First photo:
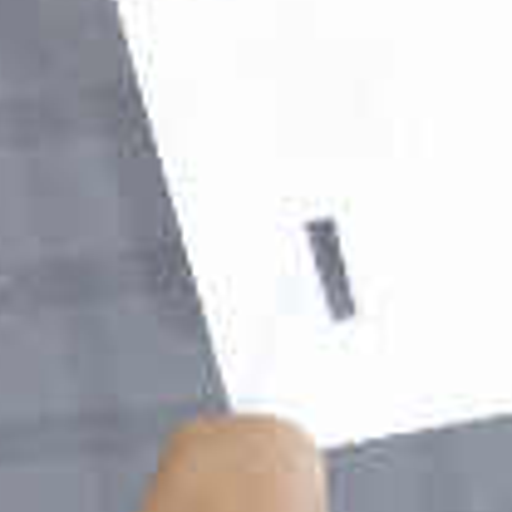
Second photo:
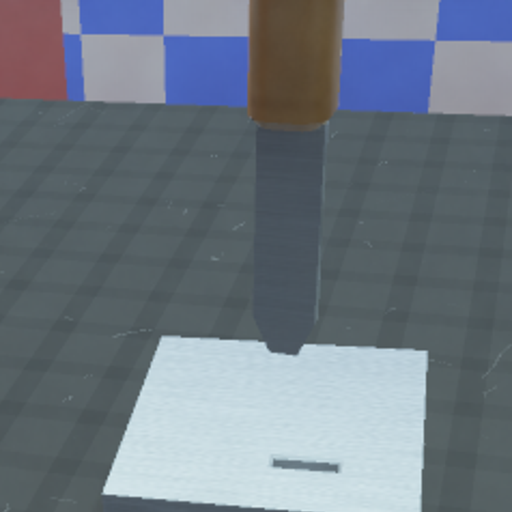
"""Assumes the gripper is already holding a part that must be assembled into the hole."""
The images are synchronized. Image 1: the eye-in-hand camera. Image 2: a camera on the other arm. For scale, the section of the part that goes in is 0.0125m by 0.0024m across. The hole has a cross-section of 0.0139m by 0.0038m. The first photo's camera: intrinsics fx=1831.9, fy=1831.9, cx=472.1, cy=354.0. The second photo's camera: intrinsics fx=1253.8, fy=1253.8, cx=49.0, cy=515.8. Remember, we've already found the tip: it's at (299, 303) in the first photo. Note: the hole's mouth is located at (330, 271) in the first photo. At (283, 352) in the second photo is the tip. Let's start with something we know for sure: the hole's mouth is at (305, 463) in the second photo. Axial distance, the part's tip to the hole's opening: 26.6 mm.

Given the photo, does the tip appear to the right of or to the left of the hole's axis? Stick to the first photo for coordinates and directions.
Left
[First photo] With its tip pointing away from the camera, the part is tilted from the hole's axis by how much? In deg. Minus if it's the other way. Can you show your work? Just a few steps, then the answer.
If it were straight, the part would be seen about 21° from end-on
It's seen about 21° from end-on
Its tail end leans 21 - 21 = 0°
So: 0
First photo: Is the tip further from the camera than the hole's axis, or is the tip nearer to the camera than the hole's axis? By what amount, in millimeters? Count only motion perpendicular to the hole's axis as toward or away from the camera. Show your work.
The first photo: tip at (299, 303), hole at (330, 271)
The second photo: tip at (283, 352), hole at (305, 463)
Let g be the gap along the axis, d the offset away from the first photo's camera, and s the offset to the right in the first photo
s ≈ -2.7 mm
In the first photo it looks 4.3 mm out along the axis: 0.34 g + 0.94 d + 0.02 s = 4.3
In the second photo it looks 22.1 mm out along the axis: 0.83 g - 0.3 d + 0.48 s = 22.1
Solving: g = 26.4 mm, d = -4.9 mm
So: 4.9 mm nearer
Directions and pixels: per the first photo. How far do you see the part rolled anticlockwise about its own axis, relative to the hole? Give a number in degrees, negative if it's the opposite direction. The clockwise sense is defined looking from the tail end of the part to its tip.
-10
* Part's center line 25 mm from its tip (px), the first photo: (275, 386)
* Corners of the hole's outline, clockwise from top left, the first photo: (303, 224), (332, 218), (357, 318), (329, 324)
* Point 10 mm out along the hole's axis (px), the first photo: (324, 298)
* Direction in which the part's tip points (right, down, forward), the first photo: [0.01, -0.37, 0.93]
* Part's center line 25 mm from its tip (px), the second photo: (288, 237)
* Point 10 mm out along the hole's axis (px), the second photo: (307, 423)
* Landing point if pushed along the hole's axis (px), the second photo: (279, 461)
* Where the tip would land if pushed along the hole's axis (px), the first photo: (320, 232)
